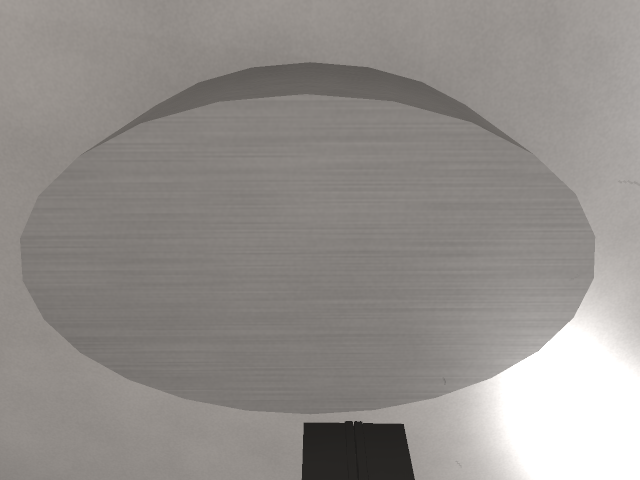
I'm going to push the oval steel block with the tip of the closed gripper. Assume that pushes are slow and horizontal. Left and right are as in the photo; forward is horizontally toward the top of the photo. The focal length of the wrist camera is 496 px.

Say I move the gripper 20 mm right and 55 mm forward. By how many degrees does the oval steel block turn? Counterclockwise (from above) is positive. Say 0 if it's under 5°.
39

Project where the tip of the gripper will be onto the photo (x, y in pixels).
(467, 230)

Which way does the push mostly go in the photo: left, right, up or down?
up

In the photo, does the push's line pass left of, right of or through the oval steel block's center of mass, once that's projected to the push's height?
Right of it
